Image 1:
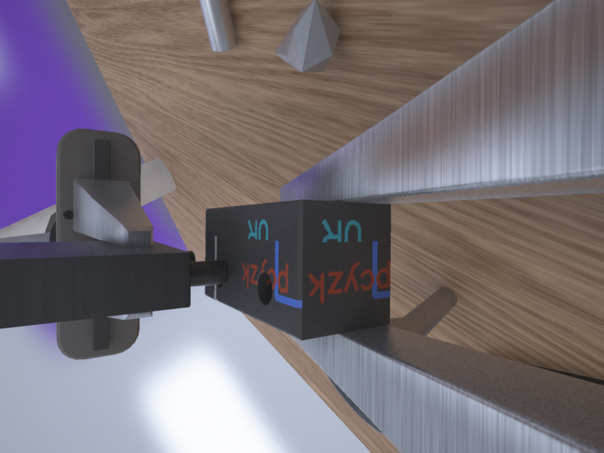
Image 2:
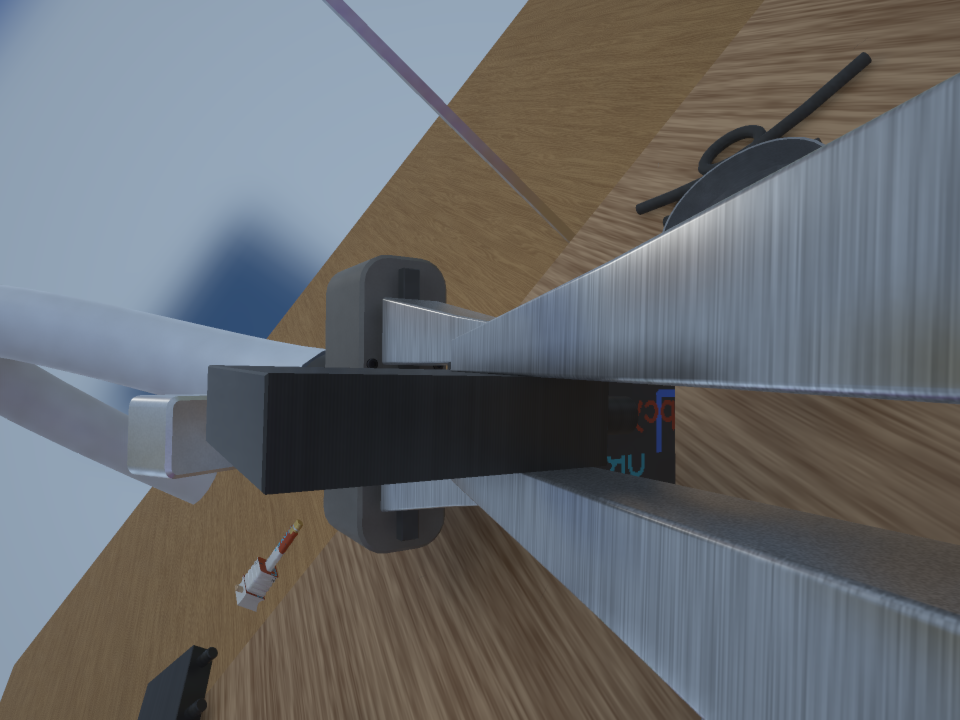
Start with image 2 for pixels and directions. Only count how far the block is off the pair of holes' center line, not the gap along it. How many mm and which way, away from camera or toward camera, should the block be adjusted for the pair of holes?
28 mm away from the camera.

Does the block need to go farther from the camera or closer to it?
Farther from the camera, by 28 mm.

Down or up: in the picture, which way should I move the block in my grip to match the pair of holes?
up

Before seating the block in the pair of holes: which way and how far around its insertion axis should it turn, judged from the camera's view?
counterclockwise 2°

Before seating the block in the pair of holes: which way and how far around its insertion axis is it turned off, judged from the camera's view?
clockwise 2°

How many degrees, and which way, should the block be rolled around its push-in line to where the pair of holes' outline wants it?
2° counterclockwise.
